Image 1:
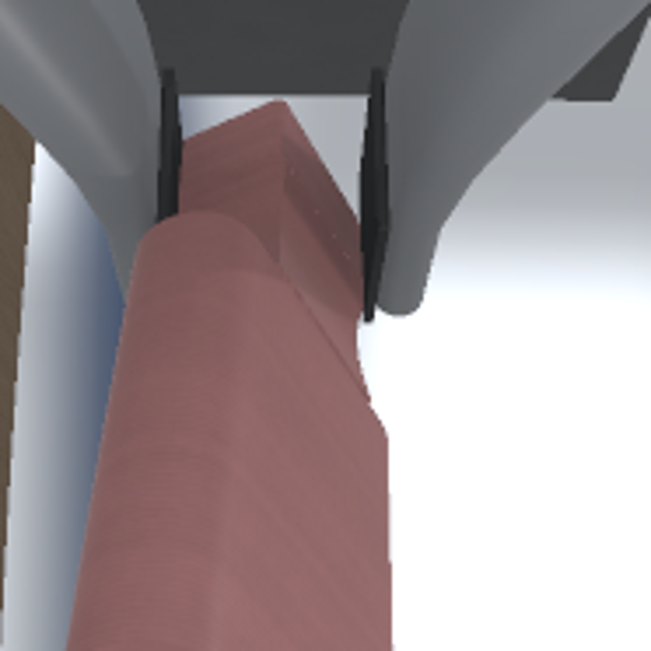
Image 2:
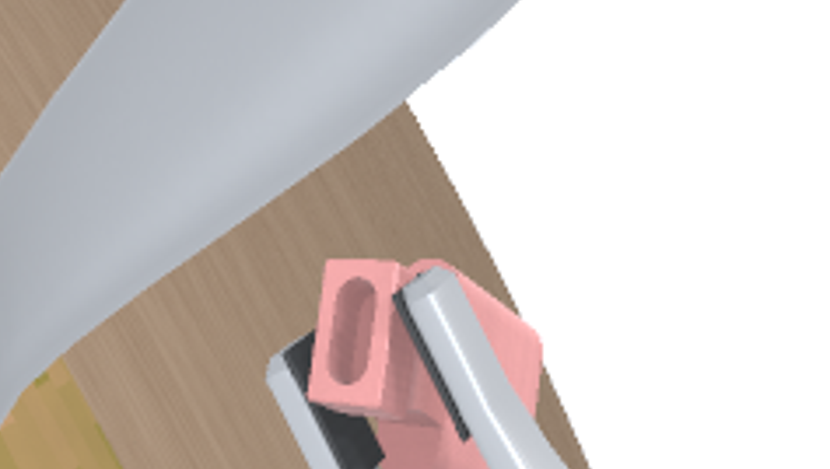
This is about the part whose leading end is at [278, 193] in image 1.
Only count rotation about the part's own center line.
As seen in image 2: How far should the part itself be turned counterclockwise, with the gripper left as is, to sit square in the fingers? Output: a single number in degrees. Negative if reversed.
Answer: 28
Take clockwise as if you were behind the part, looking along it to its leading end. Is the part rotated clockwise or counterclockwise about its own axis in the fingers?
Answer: counterclockwise
